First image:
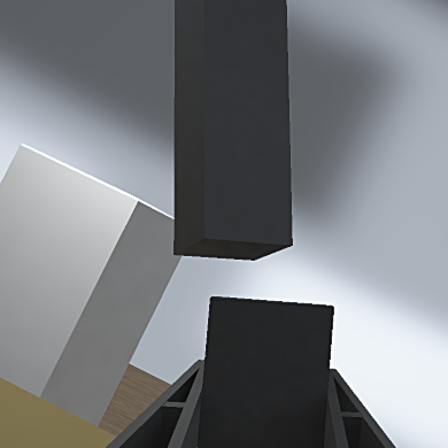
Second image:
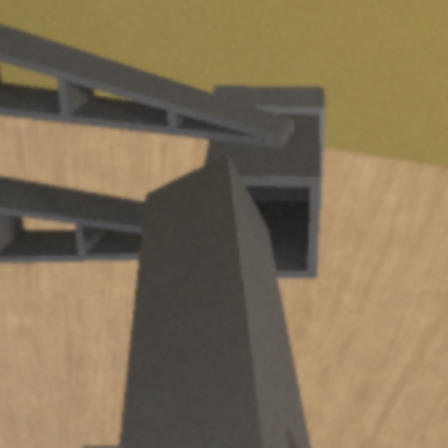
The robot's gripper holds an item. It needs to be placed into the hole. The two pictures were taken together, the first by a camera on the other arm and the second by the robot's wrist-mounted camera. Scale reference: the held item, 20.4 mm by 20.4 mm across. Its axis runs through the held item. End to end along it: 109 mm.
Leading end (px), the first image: (232, 250)
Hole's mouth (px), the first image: (273, 300)
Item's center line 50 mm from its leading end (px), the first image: (230, 45)
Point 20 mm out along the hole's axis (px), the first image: (279, 220)
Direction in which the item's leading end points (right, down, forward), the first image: [0.04, 0.99, -0.15]
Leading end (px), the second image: (207, 211)
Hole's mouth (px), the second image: (261, 229)
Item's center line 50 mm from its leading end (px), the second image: (213, 320)
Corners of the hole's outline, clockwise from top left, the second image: (211, 185), (310, 186), (307, 271), (214, 269)
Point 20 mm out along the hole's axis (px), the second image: (257, 273)
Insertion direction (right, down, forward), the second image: [0.04, -0.53, 0.85]
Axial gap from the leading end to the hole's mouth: 10.7 mm
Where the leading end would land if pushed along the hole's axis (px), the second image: (211, 190)
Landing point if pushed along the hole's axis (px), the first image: (228, 297)
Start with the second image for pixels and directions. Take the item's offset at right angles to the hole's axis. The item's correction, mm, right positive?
12.9 mm
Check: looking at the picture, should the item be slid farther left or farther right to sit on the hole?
Farther right
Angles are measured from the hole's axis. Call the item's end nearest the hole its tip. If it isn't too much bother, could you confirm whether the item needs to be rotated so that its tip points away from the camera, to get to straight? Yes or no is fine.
No
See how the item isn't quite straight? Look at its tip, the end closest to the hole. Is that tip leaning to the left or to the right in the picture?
Left
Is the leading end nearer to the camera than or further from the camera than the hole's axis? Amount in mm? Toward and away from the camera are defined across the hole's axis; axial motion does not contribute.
Nearer, 8.5 mm
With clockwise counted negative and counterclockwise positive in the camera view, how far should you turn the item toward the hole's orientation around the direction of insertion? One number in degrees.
-26°
